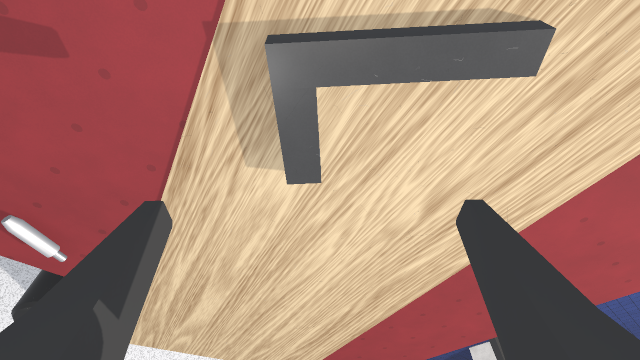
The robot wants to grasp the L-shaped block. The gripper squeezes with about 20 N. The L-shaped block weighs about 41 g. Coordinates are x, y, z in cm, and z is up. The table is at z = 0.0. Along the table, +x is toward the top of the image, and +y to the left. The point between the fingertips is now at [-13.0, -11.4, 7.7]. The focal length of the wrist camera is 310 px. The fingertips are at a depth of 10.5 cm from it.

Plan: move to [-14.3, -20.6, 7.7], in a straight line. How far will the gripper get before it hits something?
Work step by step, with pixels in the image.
Path of the gripper's tip: [315, 210] to [566, 231]
Height above the table: 7.7 cm to 7.7 cm
Nothing is in the way.
Answer: All the way
